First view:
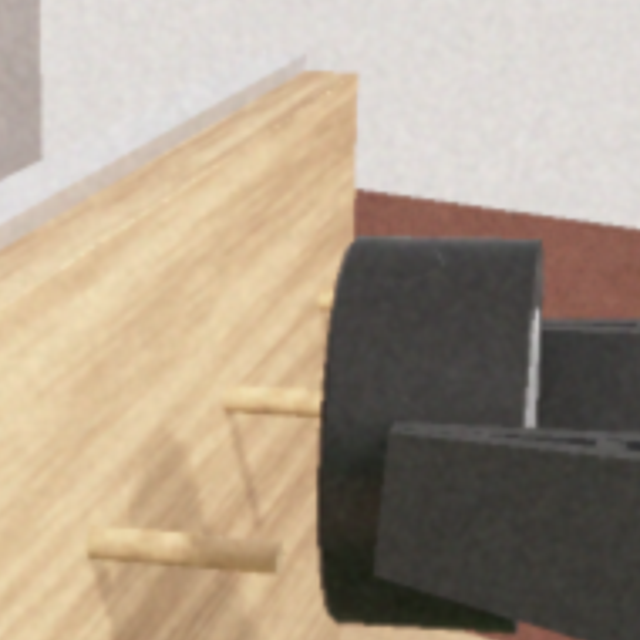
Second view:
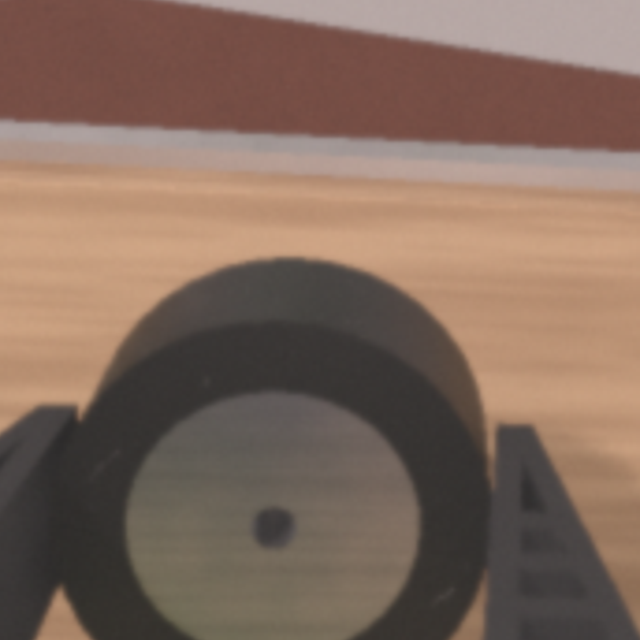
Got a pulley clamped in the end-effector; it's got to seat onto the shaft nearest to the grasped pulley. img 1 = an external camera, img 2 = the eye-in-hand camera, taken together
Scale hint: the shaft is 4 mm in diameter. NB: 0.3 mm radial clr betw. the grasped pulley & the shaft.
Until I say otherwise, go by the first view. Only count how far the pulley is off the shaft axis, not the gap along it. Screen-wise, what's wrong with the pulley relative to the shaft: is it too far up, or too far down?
It's too far up on the screen.
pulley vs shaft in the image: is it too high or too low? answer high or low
high
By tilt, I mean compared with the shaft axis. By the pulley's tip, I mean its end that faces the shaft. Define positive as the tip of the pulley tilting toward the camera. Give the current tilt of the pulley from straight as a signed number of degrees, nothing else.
3
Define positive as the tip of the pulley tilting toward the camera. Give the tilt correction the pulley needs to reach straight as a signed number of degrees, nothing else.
-3
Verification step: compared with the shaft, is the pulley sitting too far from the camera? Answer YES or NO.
NO
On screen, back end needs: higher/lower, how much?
Lower, 2°
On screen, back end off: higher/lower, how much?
Higher, 2°
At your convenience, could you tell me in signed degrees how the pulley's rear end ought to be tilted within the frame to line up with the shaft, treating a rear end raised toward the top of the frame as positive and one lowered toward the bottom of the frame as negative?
-2°
